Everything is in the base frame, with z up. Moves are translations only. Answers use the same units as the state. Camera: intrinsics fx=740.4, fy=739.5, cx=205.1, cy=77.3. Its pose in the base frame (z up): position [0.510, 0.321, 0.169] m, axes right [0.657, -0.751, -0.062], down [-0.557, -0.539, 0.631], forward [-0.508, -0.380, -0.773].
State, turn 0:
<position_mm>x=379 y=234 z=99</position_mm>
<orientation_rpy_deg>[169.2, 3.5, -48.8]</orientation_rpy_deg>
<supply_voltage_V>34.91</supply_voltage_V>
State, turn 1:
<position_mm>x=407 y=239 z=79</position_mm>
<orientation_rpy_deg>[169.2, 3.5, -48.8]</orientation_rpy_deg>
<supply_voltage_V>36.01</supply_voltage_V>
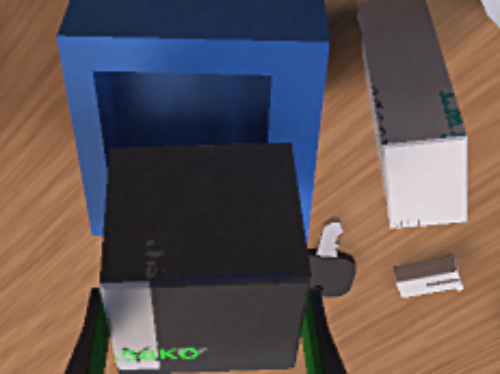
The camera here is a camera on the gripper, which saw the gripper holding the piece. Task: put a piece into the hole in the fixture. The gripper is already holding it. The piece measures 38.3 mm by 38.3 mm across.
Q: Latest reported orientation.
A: [169.2, 3.5, -48.8]
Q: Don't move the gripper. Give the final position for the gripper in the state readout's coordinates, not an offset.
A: x=407 y=239 z=79
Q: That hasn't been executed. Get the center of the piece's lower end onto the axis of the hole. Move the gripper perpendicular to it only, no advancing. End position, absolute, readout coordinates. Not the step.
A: x=410 y=247 z=79
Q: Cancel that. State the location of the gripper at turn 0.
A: x=379 y=234 z=99
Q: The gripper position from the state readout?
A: x=407 y=239 z=79
